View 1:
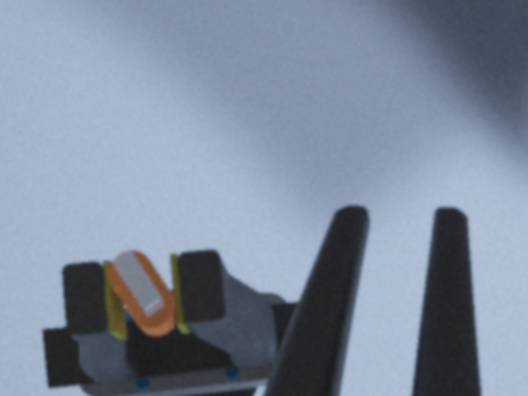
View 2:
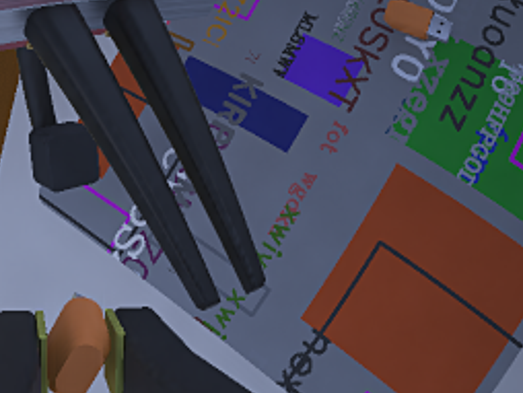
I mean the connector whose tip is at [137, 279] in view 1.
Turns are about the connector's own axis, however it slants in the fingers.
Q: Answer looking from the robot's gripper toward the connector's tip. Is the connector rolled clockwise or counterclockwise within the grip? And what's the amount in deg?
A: clockwise, 29°
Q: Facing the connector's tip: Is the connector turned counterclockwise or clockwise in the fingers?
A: counterclockwise
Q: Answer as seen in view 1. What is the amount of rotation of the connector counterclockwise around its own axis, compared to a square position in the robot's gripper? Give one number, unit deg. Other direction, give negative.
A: +29
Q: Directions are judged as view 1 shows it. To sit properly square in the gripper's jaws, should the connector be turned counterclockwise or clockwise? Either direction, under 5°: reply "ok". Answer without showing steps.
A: clockwise
